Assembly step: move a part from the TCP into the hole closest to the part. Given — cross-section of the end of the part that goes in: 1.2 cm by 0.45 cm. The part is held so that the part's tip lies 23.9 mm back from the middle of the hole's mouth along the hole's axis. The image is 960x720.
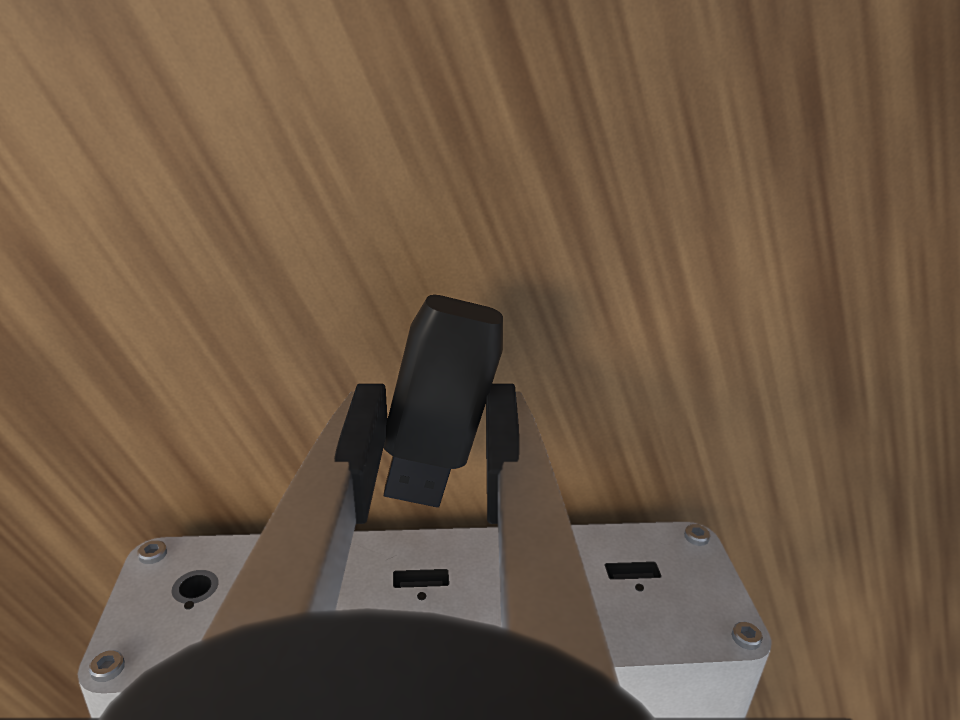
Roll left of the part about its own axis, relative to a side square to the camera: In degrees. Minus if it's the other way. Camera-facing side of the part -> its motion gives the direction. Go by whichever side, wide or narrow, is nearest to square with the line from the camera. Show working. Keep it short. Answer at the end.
Across its tip, its midline runs from (384, 490) to (439, 501)
Square to the camera, that would run from (384, 488) to (439, 503)
So it's rolled about 6° right
Final answer: -6
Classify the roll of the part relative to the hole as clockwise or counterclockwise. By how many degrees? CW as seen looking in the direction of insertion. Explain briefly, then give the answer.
Across its tip, its midline runs from (384, 490) to (439, 501)
Matched to the hole, that would run from (383, 492) to (439, 499)
So it's rolled about 6° clockwise
Final answer: 6° clockwise
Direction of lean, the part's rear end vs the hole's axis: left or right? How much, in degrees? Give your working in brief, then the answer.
Tip at (411, 496)
30 mm back along its center line: (445, 377)
If it were straight, that would be at (412, 374)
The difference has a component of 33.1 px right
At about 5.25 px/mm, that's 33.1 / 5.25 = 6.3 mm
Its rear end leans asin(6.3 / 30) = 12° that way, so its tip points left
Final answer: 12° right
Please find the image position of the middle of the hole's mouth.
(421, 578)
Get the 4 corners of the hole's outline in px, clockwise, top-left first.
(393, 570), (448, 568), (449, 585), (392, 588)
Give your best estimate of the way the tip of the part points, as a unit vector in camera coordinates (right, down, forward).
[-0.26, 0.84, 0.47]
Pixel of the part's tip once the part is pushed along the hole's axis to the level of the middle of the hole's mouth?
(411, 577)
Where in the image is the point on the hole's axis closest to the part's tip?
(422, 497)
